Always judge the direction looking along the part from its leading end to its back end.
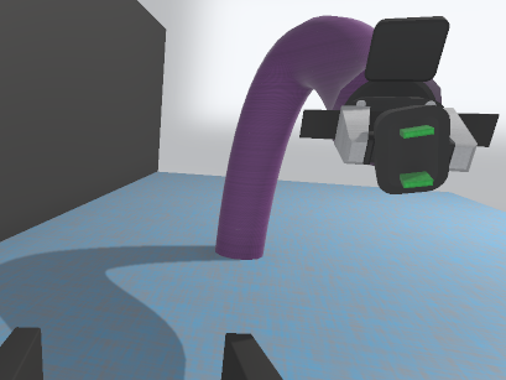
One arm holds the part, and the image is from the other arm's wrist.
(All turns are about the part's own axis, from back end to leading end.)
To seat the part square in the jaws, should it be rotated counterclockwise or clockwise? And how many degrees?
Clockwise, 13°
